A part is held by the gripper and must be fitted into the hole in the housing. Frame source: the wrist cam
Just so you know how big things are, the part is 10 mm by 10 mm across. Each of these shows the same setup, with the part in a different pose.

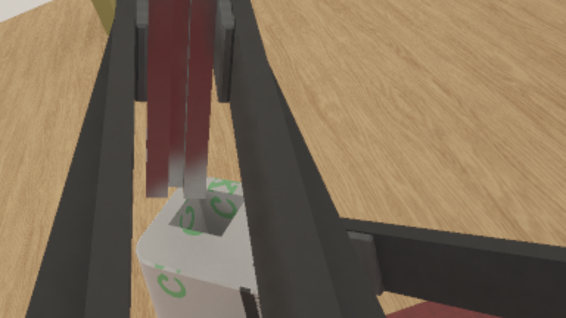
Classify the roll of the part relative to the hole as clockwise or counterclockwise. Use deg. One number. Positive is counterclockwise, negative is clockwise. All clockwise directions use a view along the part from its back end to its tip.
31
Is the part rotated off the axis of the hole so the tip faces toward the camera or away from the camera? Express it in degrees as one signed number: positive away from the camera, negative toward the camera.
5
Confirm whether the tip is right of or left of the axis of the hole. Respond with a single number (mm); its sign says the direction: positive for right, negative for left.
-4.1
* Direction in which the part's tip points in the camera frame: [0.01, 0.87, 0.50]

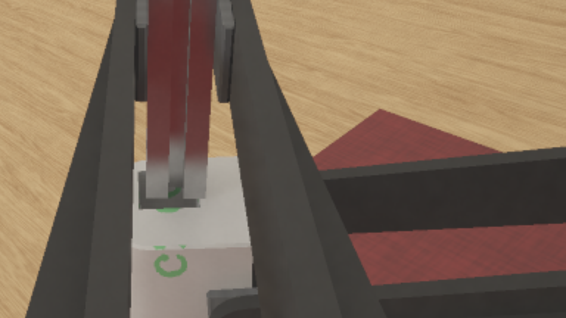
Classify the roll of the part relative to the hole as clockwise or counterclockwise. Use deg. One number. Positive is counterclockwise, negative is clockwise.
-1
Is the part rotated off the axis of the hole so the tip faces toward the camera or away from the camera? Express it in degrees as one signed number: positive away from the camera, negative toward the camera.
2
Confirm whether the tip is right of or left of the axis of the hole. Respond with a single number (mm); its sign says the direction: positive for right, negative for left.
1.2
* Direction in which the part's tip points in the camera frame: [0.01, 0.87, 0.50]

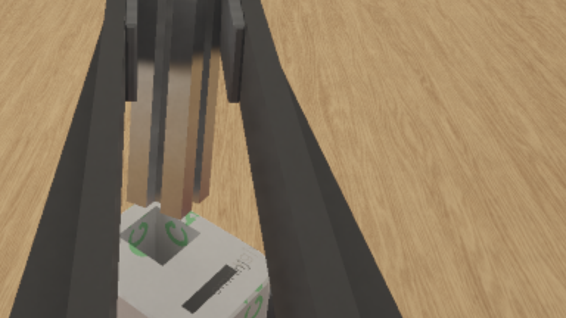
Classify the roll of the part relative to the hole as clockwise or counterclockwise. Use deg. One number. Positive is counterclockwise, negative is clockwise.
11
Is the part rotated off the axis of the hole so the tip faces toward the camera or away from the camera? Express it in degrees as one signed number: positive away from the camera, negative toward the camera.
-14
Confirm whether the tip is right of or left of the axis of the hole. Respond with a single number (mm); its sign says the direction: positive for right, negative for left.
1.3
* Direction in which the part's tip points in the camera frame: [-0.04, 0.96, 0.28]

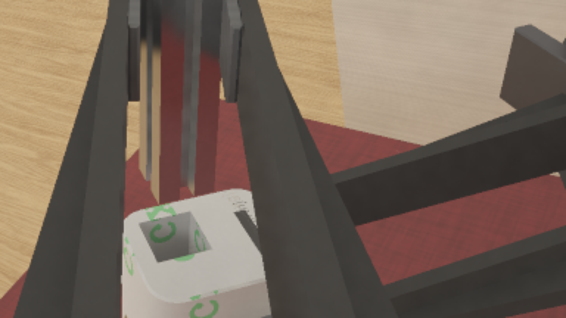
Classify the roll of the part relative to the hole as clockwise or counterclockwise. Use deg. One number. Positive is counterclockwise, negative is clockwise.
0
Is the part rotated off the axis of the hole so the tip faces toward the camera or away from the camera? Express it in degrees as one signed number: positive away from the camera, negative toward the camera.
0
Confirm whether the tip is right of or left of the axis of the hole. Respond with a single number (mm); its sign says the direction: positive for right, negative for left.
-0.1
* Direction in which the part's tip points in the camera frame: [0.01, 0.87, 0.49]

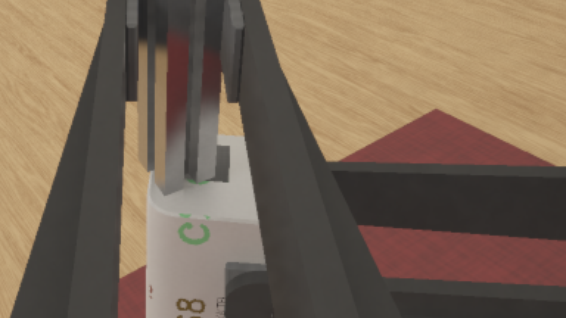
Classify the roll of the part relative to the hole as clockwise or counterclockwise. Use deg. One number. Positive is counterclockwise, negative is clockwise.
34
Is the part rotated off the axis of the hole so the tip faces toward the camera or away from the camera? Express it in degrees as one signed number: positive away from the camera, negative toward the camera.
6
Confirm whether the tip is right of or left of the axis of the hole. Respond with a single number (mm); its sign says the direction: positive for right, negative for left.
-4.4
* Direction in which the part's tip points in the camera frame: [0.02, 0.81, 0.58]

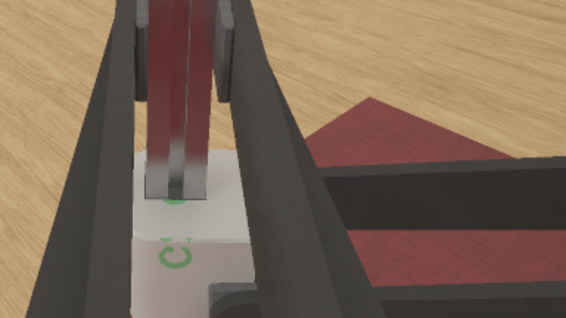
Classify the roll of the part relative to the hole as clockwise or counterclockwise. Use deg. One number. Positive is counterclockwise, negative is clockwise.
0
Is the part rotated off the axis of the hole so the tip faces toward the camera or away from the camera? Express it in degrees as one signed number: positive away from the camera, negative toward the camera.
0
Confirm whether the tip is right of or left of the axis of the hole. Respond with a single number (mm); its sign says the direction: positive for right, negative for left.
0.0
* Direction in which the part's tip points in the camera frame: [0.01, 0.87, 0.50]

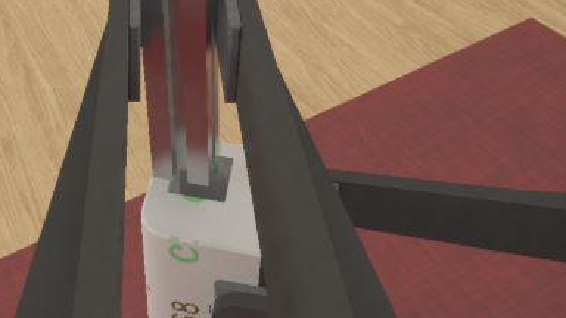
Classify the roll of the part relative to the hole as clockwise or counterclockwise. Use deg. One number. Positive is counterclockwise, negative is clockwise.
-1
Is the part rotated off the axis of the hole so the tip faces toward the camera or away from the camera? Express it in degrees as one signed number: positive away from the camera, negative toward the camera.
-1
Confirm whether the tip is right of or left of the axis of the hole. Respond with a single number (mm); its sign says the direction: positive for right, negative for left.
-2.6
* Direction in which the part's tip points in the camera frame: [0.08, 0.77, 0.63]

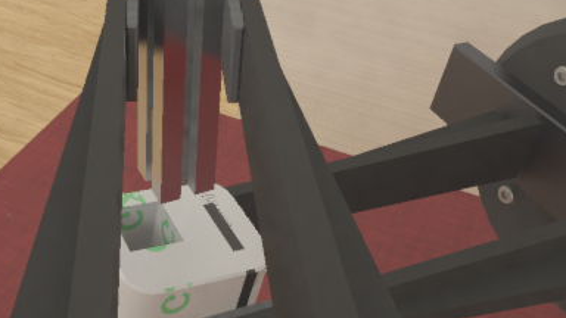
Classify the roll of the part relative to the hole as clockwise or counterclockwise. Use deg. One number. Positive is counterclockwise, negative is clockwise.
-1
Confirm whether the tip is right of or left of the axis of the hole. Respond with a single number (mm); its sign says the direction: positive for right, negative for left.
3.3
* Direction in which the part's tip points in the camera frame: [0.01, 0.87, 0.50]
